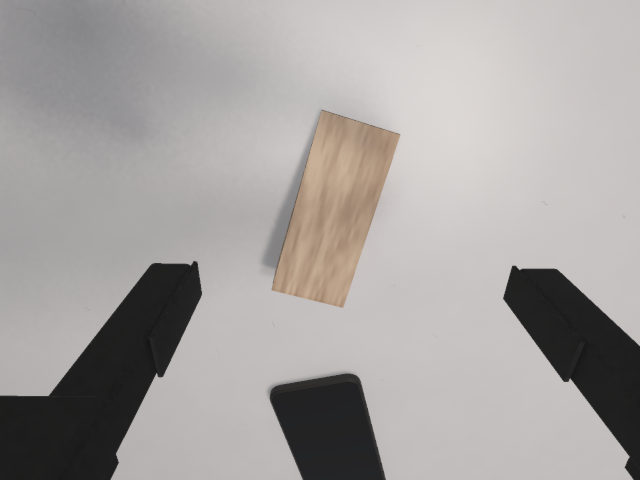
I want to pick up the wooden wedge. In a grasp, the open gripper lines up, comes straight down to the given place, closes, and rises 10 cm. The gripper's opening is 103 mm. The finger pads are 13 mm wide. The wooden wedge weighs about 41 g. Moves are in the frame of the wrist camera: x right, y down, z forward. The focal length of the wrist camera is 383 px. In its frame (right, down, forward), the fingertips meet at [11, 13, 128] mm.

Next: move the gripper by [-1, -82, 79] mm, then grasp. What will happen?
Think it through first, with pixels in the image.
Open fingertips: [243, 112] and [433, 115]
Their height above the table: 2 mm
Way in: clear.
The fingers overlap it by 2 mm from their tips.
They meet a corner or a slope.
That's too steep for friction to hold.
Answer: It slips out as the fingers close.
